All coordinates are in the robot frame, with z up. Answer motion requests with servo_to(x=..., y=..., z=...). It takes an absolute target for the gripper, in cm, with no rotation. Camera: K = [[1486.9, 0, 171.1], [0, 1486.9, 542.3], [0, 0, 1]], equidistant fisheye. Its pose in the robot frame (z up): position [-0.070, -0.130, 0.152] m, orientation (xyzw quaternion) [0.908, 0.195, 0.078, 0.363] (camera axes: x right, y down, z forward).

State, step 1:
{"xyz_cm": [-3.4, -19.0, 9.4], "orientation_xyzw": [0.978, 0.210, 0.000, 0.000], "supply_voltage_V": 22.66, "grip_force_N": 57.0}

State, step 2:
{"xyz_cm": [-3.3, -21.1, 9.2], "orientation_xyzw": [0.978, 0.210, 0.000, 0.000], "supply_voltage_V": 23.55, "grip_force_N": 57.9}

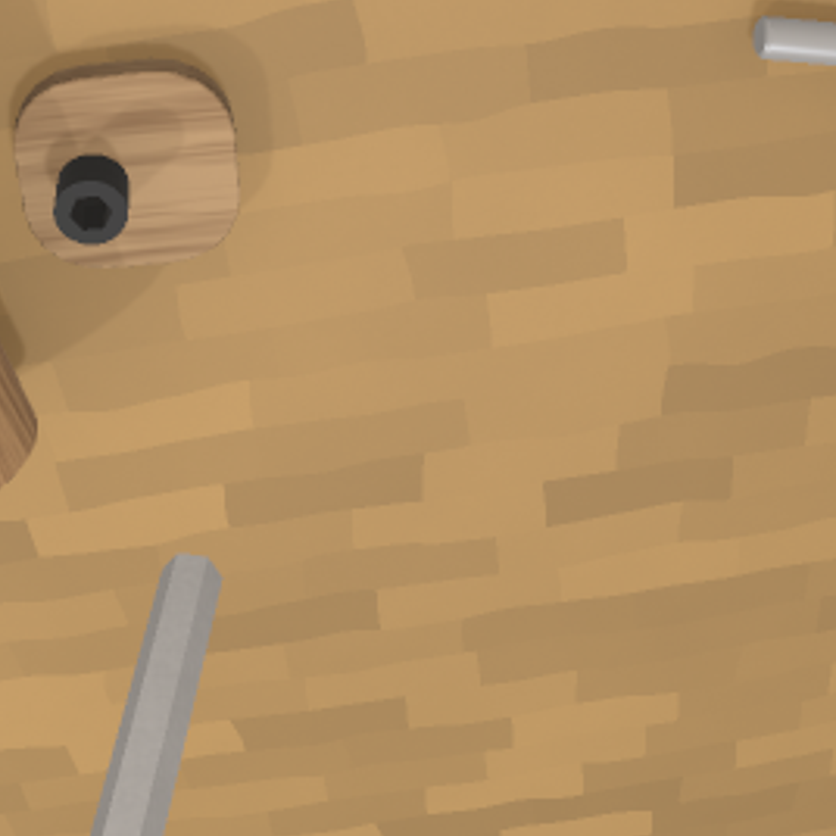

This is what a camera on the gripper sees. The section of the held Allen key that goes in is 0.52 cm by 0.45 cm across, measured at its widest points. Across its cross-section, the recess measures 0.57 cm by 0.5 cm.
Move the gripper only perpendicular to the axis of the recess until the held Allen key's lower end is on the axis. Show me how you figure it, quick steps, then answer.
Now at [-3.3, -21.1, 9.2]
Move by [-0.7, -1.5, 0.0]
x: -3.3 - 0.7 = -4.0
y: -21.1 - 1.5 = -22.6
z: 9.2 + 0.0 = 9.2
Answer: servo_to(x=-4.0, y=-22.6, z=9.2)
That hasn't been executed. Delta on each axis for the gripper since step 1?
[0.1, -2.1, -0.2]
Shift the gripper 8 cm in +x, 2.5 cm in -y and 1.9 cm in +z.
servo_to(x=4.7, y=-23.6, z=11.1)
